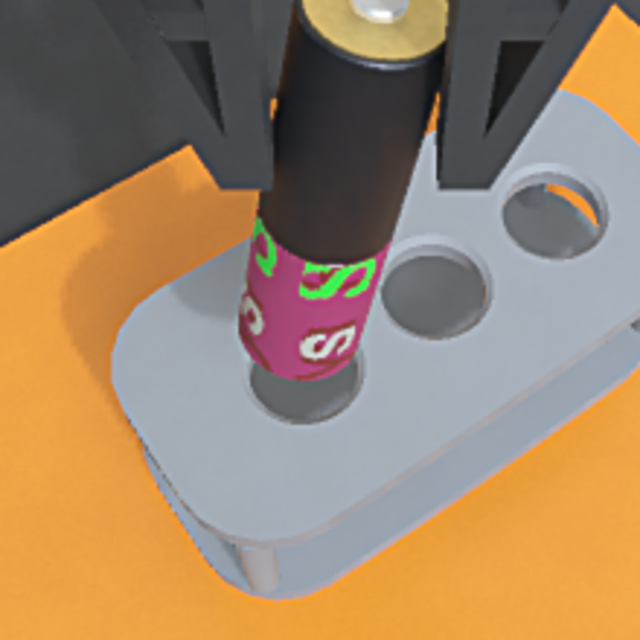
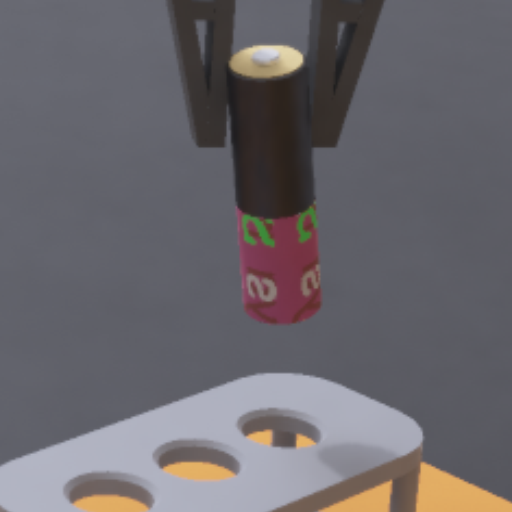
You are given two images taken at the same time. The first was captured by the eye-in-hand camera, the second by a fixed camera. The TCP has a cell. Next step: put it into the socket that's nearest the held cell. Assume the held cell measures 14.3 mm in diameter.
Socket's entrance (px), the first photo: [302, 367]
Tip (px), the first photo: [298, 329]
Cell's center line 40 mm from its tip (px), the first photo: [357, 88]
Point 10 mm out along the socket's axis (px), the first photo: [299, 334]
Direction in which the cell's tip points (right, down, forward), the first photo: [-0.17, 0.68, 0.72]
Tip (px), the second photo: [282, 305]
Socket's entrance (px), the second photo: [282, 427]
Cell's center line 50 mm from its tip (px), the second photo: [266, 60]
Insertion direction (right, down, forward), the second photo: [-0.06, 0.95, 0.32]
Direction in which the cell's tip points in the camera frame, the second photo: [0.08, 0.89, 0.45]
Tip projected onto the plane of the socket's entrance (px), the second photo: [272, 415]
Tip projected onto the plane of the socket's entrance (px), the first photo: [305, 404]

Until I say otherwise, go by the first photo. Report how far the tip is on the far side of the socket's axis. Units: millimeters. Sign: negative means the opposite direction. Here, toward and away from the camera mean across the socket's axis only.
-5.5

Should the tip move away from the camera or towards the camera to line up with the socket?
Away

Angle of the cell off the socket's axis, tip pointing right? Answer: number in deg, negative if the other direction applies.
-10

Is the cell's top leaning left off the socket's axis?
No

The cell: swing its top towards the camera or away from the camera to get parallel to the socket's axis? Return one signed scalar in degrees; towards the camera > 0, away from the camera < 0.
6

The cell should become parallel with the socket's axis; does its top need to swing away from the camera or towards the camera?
Towards

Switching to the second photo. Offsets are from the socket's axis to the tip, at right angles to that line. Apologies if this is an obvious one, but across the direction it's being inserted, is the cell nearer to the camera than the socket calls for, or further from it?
further

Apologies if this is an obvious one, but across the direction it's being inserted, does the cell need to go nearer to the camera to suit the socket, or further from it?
nearer
